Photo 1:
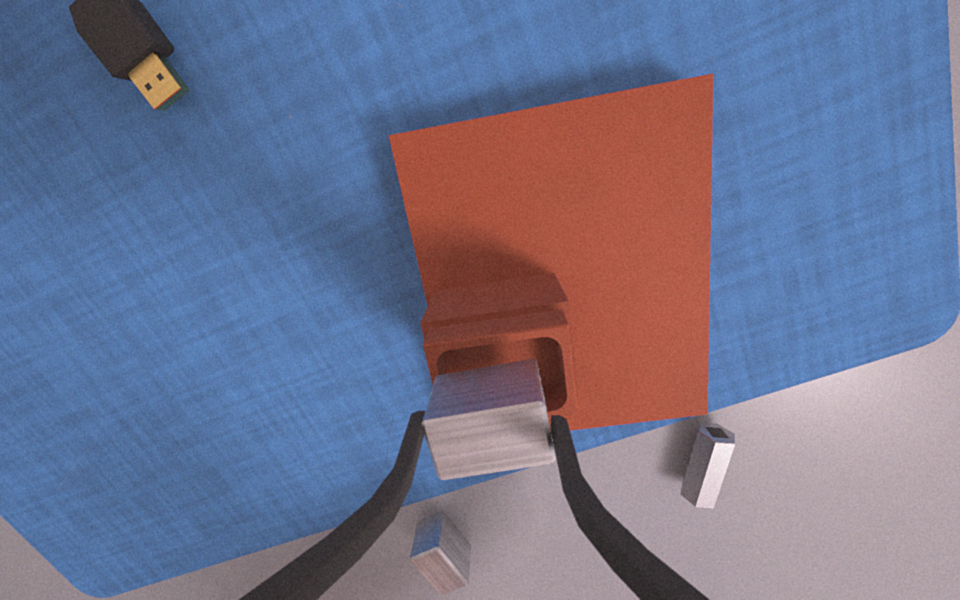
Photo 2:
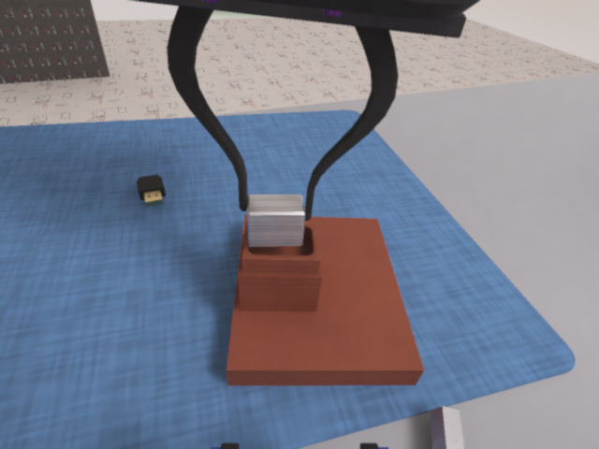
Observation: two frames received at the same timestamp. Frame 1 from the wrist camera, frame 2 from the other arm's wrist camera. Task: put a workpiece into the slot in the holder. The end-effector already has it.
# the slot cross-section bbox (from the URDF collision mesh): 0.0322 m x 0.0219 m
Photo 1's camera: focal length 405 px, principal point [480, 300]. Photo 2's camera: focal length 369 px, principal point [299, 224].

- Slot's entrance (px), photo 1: [502, 381]
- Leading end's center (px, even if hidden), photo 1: [491, 392]
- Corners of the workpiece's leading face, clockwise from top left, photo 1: [439, 376], [532, 360], [542, 407], [452, 422]
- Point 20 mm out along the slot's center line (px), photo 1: [504, 430]
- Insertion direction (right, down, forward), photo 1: [0.04, -0.34, 0.94]
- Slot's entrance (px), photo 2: [281, 239]
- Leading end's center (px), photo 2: [275, 236]
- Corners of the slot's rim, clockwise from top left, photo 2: [250, 224], [311, 226], [314, 256], [247, 254]
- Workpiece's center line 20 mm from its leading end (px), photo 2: [275, 204]
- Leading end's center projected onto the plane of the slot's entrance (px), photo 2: [274, 240]
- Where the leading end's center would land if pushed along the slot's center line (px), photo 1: [491, 386]
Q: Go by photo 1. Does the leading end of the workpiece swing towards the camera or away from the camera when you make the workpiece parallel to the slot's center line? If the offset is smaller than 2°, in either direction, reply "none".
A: none
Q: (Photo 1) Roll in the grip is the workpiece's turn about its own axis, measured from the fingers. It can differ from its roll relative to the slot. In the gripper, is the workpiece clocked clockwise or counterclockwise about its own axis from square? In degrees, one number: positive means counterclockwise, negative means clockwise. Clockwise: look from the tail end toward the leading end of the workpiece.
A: 14
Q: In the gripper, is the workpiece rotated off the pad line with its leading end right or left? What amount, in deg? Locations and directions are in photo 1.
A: Right, 1°
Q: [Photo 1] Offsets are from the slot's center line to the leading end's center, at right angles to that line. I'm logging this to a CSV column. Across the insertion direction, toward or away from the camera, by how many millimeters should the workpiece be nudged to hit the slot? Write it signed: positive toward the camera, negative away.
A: 1
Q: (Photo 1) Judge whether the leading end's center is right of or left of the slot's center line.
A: Left
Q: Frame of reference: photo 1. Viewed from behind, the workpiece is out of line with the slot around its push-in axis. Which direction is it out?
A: Counterclockwise
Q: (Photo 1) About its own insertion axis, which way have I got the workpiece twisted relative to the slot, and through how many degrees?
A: Counterclockwise, through 3 degrees.
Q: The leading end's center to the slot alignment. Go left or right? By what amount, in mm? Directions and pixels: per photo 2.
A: Right, 3 mm
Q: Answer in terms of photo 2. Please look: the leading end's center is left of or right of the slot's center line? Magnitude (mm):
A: Left, 3 mm
